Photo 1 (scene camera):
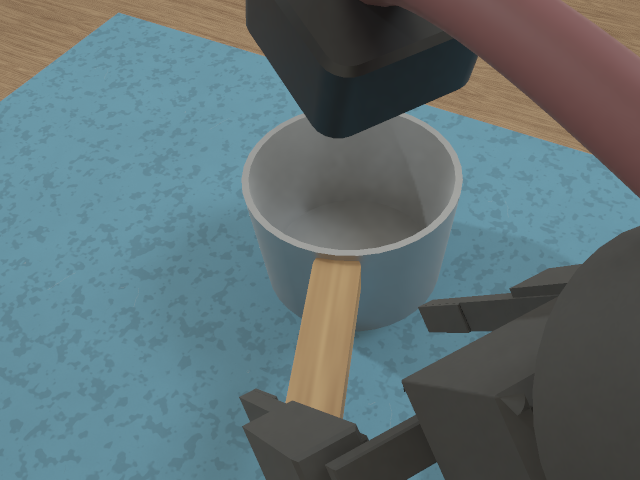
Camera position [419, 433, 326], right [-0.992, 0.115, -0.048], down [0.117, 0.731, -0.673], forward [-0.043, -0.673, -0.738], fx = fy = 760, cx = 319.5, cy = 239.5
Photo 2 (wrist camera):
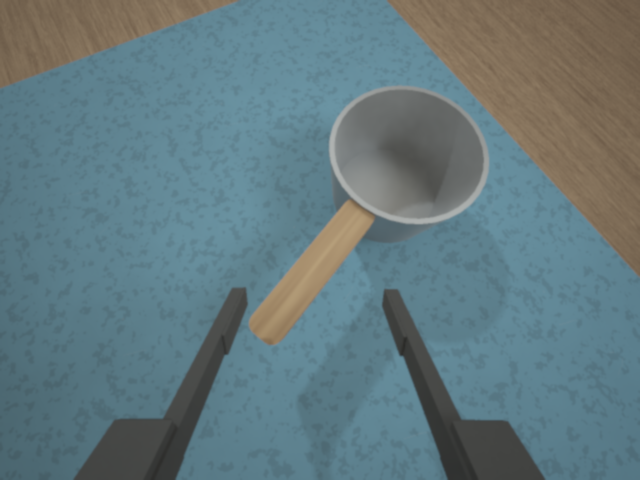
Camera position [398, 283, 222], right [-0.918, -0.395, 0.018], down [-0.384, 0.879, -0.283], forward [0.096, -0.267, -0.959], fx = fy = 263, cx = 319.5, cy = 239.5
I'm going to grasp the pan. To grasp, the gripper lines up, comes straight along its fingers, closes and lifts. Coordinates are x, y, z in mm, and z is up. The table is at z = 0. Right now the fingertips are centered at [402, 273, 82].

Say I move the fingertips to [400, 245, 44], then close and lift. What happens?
A finger hits the pan on the way in.

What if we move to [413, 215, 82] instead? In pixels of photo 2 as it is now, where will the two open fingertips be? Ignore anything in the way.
[277, 196] and [398, 198]

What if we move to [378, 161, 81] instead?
[364, 144] and [476, 146]

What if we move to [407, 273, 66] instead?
[246, 294] and [368, 295]

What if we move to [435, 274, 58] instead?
[208, 279] and [322, 280]

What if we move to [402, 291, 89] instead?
[225, 331] and [373, 332]

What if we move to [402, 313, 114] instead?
[174, 391] and [368, 392]

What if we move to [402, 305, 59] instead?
[231, 351] and [354, 352]

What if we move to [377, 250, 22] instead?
[310, 287] and [404, 288]
